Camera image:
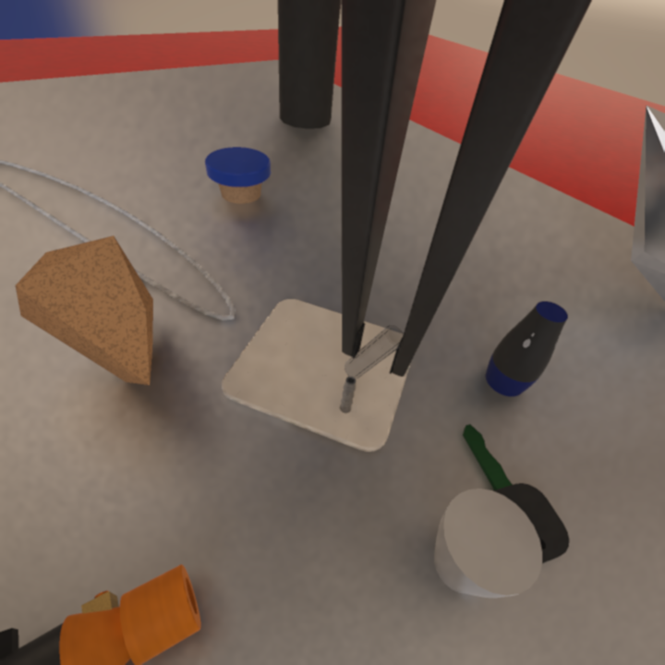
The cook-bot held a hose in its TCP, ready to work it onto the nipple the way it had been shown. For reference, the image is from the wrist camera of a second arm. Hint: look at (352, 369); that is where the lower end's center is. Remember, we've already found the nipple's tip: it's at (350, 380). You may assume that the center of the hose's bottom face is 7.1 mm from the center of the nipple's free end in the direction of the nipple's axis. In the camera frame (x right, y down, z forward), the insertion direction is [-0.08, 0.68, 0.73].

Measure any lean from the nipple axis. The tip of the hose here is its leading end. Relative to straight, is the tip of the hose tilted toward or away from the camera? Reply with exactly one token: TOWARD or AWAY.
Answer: AWAY
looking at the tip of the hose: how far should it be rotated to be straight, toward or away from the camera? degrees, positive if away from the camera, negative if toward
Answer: -6°
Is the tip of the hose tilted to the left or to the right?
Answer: The tip is tilted to the left.
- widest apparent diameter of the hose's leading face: 21 px
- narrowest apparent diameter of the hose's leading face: 16 px
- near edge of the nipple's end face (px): (350, 384)
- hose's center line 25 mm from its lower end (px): (388, 340)
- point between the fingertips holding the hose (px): (374, 360)
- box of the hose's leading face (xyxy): [343, 360, 361, 379]
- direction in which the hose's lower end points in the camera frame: [-0.46, 0.47, 0.76]
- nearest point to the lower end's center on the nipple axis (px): (352, 369)
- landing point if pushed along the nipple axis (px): (350, 380)
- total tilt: 25 deg
